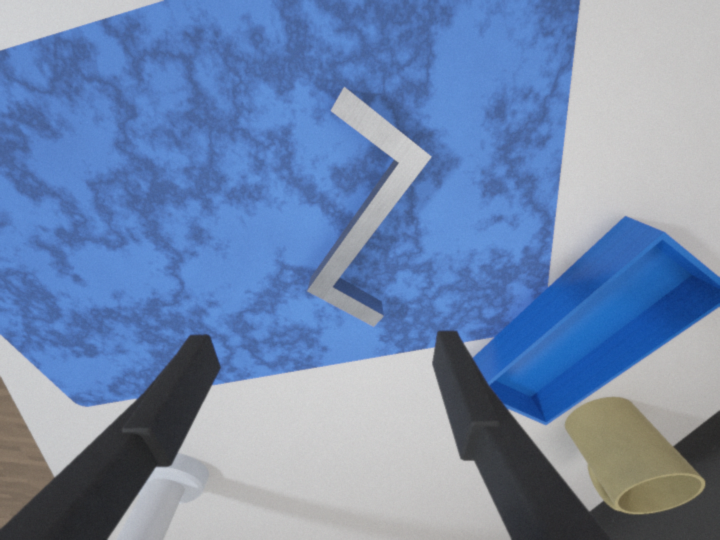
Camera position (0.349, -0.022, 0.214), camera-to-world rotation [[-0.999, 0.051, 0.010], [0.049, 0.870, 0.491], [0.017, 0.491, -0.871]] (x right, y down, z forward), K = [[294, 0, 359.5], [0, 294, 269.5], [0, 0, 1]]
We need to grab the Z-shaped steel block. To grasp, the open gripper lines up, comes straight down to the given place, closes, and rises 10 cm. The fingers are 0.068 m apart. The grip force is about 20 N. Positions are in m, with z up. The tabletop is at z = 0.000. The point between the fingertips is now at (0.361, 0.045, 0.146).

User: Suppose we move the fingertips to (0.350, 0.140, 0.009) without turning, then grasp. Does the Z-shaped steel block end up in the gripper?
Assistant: No.

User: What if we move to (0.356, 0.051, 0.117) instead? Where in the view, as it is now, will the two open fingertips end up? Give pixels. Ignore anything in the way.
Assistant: (262, 310) and (427, 307)

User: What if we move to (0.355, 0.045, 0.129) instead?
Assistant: (251, 316) and (439, 313)

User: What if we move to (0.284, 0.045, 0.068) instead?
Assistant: (418, 238) and (543, 237)

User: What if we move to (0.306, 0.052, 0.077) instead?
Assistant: (379, 259) and (507, 258)
